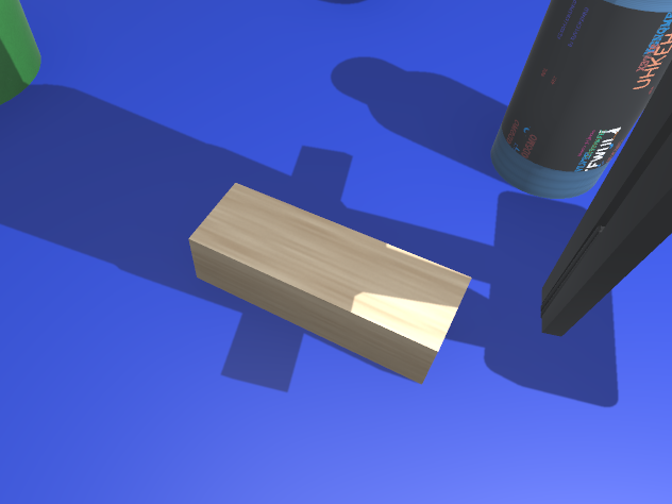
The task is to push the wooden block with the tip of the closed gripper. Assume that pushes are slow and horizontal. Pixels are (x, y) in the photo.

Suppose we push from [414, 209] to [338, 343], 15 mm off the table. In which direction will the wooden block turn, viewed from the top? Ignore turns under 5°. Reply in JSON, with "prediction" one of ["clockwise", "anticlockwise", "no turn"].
{"prediction": "clockwise"}
